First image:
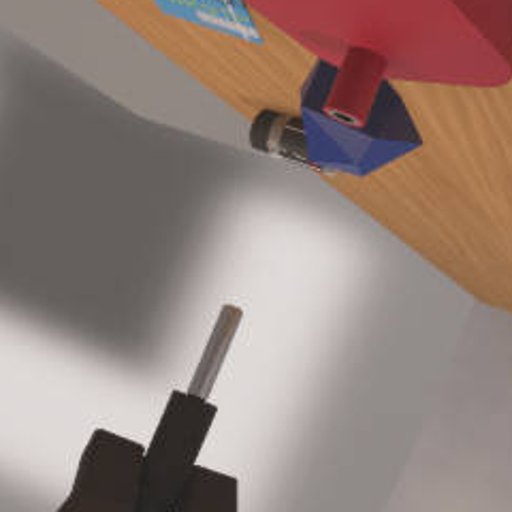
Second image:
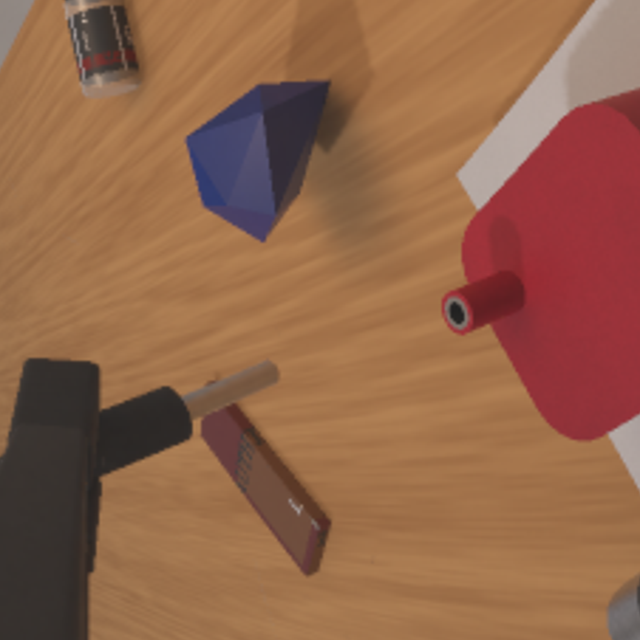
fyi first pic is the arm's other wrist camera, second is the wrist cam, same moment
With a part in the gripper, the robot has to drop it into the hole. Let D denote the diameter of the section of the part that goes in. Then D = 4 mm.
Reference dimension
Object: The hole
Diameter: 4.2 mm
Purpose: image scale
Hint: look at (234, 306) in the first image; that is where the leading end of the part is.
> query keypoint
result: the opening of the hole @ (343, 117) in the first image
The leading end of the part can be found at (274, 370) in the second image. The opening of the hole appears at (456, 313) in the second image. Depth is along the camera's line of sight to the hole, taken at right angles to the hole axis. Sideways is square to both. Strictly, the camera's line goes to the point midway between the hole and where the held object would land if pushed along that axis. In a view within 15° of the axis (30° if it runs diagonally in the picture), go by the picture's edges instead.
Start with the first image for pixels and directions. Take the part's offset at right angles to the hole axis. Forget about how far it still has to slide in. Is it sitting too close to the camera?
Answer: Yes
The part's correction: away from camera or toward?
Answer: Away from the camera.
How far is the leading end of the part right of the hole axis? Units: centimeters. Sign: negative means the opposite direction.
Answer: -0.49
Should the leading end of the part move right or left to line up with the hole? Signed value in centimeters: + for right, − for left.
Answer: 0.49
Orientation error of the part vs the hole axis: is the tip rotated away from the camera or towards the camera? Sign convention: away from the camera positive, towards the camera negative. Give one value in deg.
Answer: 8
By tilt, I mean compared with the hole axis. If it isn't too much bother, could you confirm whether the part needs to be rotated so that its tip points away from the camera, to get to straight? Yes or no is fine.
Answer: No
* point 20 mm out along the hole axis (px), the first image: (303, 212)
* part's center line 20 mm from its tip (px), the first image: (191, 408)
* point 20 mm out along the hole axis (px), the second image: (367, 347)
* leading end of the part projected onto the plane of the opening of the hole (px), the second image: (476, 297)
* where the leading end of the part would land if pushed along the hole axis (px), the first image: (322, 101)
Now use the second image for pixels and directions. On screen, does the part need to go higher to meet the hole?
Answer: No
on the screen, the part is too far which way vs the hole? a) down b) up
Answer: b
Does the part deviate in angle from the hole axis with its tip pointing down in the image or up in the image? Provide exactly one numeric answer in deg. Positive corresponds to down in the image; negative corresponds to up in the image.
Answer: -5
